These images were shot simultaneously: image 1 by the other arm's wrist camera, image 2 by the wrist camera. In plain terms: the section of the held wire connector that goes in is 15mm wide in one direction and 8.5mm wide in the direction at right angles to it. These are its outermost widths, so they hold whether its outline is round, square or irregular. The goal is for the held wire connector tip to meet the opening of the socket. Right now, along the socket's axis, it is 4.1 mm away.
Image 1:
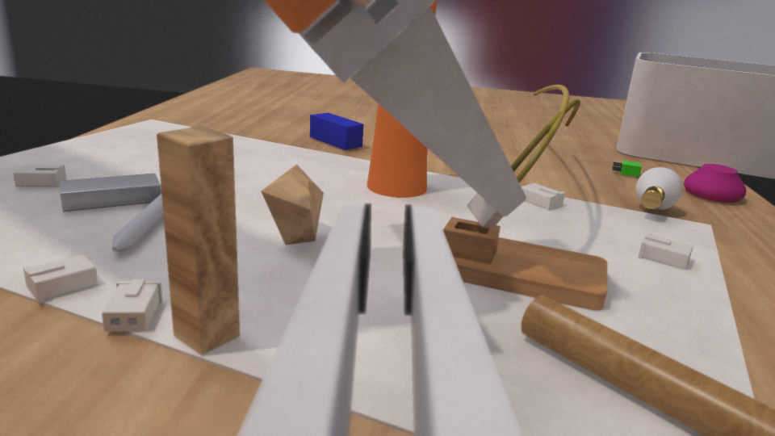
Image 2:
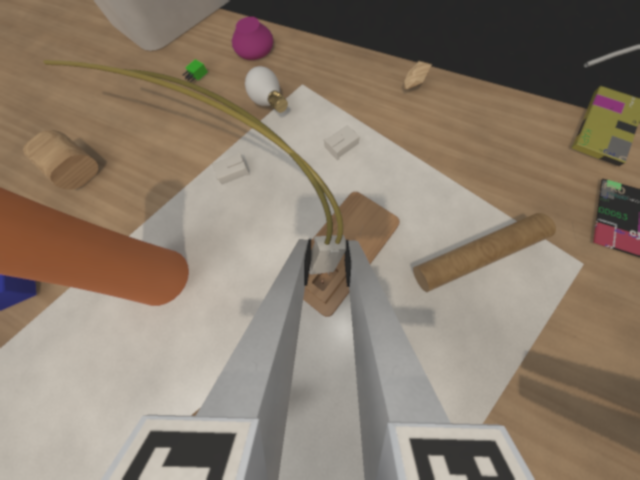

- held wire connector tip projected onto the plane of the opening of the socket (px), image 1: [478, 224]
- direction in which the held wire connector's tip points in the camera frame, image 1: [-0.50, 0.70, 0.52]
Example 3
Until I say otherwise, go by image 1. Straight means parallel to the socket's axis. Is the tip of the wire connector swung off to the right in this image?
No.
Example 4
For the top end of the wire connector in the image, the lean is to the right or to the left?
right
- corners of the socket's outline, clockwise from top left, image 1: [458, 221], [490, 227], [486, 234], [453, 228]
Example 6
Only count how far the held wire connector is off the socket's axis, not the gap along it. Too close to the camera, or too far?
Too far.
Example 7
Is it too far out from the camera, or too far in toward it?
Too far out from the camera, 4.7 mm.
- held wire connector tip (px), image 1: [479, 216]
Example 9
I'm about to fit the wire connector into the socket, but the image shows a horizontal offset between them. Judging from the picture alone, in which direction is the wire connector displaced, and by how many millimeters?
Right, 2.9 mm.
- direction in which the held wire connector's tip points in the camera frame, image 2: [-0.29, 0.61, 0.74]
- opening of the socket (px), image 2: [325, 276]
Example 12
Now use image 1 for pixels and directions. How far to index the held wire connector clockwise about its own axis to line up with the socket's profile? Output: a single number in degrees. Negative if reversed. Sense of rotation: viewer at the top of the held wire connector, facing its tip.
-36
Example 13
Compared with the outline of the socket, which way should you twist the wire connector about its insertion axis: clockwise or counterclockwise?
Twist it counterclockwise.
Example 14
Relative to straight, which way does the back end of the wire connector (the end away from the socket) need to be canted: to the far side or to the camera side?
Far side
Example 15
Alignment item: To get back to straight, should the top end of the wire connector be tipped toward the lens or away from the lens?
The top end should be tipped 8° away from the lens.
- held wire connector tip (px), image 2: [320, 267]
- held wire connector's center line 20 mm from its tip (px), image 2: [330, 245]
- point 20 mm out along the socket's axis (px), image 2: [322, 269]
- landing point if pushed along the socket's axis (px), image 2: [320, 268]
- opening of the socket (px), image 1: [472, 227]
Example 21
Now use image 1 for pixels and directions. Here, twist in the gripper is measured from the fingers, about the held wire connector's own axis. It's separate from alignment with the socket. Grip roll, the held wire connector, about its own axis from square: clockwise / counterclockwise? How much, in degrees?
counterclockwise, 20 degrees
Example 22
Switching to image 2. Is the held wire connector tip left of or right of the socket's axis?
left
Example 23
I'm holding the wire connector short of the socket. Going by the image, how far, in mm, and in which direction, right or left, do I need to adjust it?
2.7 mm, right
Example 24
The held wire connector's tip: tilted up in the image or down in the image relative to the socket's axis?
down
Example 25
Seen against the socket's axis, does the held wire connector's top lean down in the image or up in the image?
up
